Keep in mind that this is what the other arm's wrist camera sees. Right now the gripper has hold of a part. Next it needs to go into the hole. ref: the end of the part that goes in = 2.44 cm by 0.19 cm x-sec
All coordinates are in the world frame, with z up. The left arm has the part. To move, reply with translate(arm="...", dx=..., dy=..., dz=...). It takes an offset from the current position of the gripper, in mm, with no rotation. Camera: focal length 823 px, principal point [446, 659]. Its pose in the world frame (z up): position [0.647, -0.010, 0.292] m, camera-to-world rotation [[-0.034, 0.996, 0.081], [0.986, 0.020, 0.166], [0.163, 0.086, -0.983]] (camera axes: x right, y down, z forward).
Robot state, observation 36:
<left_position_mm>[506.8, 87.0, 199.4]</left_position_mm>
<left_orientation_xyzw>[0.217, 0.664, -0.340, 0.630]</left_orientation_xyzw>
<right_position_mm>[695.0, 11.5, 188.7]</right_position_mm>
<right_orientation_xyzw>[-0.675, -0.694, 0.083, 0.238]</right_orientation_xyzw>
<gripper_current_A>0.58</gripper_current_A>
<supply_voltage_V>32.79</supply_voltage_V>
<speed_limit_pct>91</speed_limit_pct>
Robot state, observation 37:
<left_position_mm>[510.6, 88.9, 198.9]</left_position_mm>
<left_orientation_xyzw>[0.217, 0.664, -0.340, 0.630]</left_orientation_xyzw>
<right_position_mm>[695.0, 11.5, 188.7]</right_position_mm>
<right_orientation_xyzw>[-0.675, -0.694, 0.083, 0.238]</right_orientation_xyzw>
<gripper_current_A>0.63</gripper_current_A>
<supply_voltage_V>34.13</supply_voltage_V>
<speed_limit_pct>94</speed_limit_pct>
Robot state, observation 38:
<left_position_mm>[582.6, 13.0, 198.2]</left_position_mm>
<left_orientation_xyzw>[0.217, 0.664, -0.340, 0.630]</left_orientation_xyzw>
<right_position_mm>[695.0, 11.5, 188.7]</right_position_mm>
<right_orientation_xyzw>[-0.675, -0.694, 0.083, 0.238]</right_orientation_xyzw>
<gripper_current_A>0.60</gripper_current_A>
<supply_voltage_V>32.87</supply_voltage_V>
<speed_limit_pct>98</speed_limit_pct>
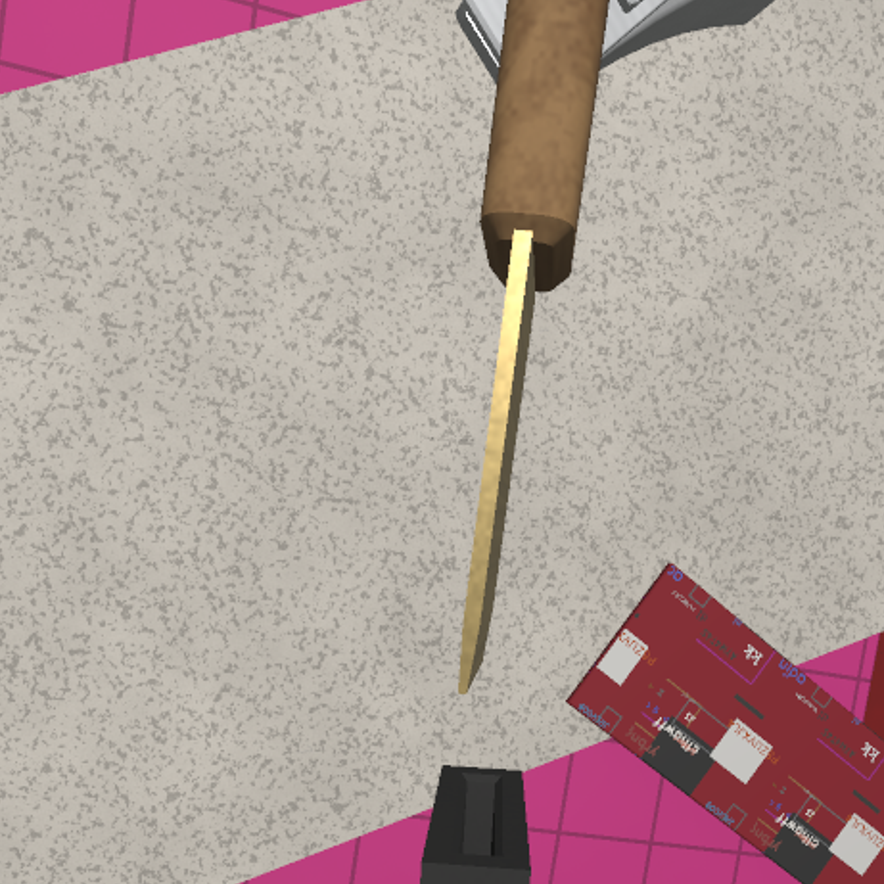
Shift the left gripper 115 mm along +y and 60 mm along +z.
translate(arm="left", dx=0.0, dy=115.0, dz=60.0)
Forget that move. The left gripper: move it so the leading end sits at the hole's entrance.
translate(arm="left", dx=17.7, dy=2.0, dz=-1.8)
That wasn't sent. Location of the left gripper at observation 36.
[506.8, 87.0, 199.4]
